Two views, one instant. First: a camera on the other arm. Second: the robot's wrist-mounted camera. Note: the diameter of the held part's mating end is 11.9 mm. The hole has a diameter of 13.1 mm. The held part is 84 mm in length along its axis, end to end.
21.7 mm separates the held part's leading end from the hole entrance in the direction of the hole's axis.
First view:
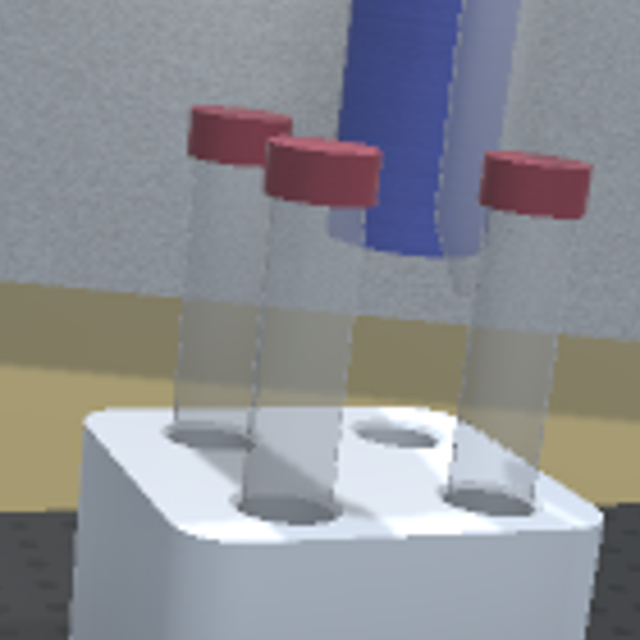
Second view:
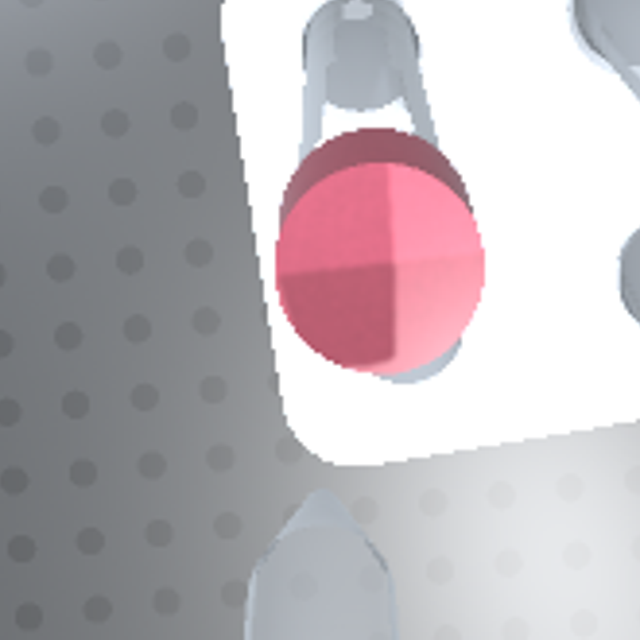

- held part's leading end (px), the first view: (463, 293)
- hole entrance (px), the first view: (398, 433)
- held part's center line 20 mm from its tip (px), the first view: (481, 163)
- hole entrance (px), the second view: (405, 329)
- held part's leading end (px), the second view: (322, 505)
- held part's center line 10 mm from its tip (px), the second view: (321, 592)
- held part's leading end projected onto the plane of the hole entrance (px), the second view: (323, 364)
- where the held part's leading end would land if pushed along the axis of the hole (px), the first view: (445, 428)
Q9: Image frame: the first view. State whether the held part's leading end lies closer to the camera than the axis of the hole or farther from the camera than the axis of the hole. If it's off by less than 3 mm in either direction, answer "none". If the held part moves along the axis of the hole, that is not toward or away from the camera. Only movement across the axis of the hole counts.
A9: farther
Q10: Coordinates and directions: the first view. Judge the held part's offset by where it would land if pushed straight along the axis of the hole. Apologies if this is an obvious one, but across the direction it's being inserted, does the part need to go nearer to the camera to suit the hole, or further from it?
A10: nearer
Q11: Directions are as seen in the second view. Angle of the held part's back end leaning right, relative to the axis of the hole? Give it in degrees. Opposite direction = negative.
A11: 0
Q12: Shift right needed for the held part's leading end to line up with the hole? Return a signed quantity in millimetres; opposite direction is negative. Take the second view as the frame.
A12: 9.0
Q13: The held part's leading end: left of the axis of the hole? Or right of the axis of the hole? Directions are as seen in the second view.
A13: left
